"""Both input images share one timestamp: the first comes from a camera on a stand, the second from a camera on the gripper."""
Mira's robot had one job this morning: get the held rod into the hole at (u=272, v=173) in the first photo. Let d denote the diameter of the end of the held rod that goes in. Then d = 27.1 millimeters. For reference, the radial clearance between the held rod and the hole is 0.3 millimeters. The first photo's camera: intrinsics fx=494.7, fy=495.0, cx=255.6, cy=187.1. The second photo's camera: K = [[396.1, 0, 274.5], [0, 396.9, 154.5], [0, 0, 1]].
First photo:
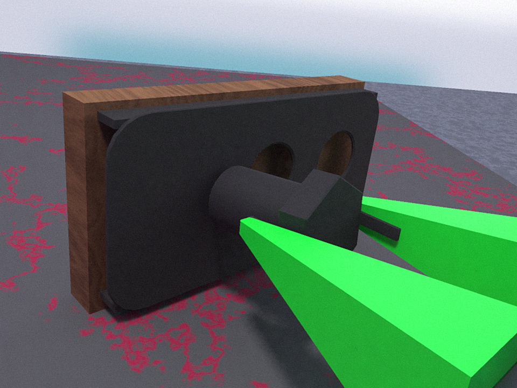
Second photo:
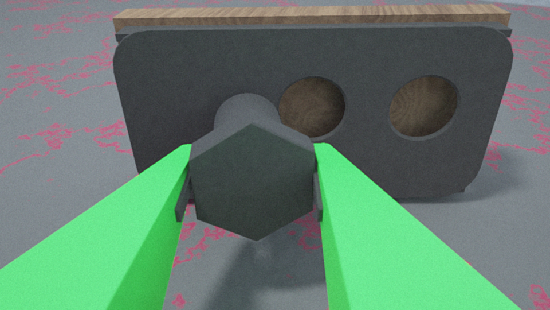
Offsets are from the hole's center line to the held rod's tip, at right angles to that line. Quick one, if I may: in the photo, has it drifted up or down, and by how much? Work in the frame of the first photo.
Down, 17.2 mm

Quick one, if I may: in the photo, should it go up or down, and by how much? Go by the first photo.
Up, 17.2 mm

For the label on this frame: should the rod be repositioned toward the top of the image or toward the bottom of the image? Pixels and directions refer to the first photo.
Top

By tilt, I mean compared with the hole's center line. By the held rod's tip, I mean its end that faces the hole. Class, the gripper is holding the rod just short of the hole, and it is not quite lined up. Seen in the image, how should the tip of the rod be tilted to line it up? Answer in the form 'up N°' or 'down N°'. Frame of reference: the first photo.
up 7.5°

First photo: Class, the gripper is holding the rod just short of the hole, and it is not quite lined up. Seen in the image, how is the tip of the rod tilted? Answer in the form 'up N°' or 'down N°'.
down 7.5°

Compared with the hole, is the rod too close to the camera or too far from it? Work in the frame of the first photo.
Too close

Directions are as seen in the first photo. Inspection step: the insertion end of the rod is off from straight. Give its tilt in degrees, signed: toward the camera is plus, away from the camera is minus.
3.3°

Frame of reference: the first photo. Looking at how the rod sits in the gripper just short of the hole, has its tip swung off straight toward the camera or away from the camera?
Its tip has swung 3.3° toward the camera.

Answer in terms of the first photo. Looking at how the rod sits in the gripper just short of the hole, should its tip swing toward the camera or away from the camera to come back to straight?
Its tip should swing 3.3° away from the camera.
